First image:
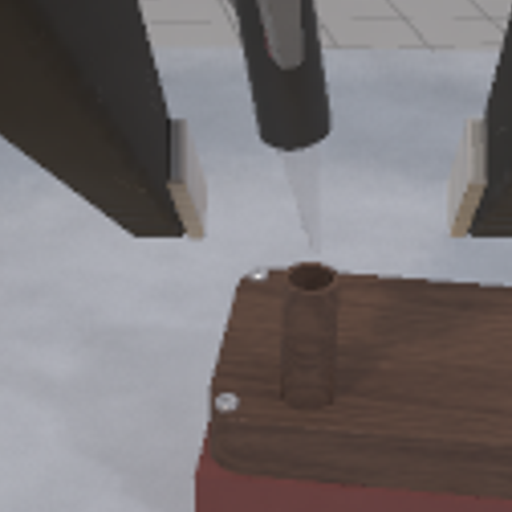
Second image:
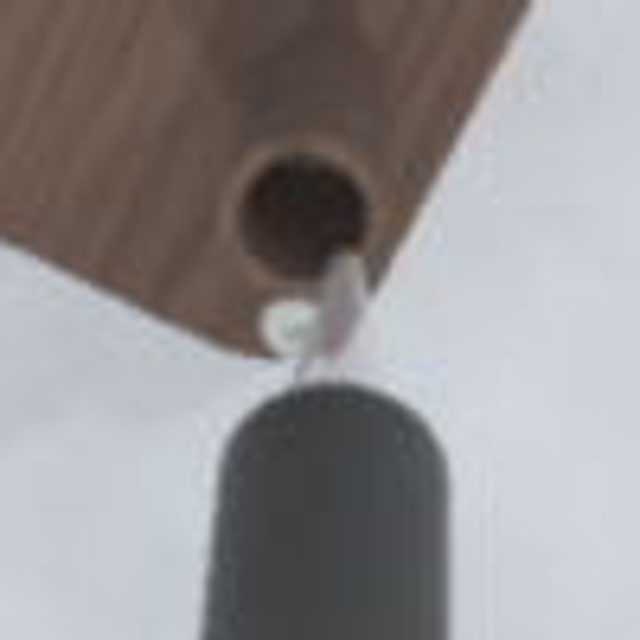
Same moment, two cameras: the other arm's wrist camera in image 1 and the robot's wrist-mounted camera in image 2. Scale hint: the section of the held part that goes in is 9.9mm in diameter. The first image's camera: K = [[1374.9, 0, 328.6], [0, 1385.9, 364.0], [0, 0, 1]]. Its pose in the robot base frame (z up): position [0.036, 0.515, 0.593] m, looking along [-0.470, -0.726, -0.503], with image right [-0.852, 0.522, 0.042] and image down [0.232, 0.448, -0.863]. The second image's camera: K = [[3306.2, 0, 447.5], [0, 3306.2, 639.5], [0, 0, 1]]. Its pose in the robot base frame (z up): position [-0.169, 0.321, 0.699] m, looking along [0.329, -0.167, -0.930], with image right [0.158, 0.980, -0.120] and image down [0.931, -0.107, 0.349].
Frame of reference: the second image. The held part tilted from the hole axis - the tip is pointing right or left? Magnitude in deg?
left, 2 degrees
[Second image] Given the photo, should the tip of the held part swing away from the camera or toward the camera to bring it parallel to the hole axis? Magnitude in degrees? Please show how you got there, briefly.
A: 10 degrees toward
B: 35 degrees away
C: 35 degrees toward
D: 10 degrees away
Tip at (346, 263)
30 mm back along its center line: (334, 466)
If it were straight, that would be at (331, 398)
The difference has a component of 69.5 px away from the camera
At about 13.82 px/mm, that's 69.5 / 13.82 = 5.0 mm
Its rear end leans asin(5.0 / 30) = 10° that way, so its tip points toward the camera
So: D
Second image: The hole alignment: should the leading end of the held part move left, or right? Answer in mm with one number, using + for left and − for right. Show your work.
Tip at (346, 263), hole at (303, 218)
Gap along the axis ≈ 10.0 mm
Pushed straight in, it lands at (350, 225)
Its miss has a component of 47.4 px right
Scale that way ≈ 12.76 px/mm
Offset = 47.4 / 12.76 = 3.7 mm
So: 3.7
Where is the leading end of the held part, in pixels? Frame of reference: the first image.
(315, 250)
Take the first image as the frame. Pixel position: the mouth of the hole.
(310, 277)
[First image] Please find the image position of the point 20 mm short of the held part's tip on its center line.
(303, 176)
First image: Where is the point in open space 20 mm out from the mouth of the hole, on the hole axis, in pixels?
(312, 203)
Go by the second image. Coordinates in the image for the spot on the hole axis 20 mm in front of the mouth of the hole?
(291, 298)
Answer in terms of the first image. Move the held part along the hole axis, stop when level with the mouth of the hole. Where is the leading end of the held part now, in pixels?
(314, 286)
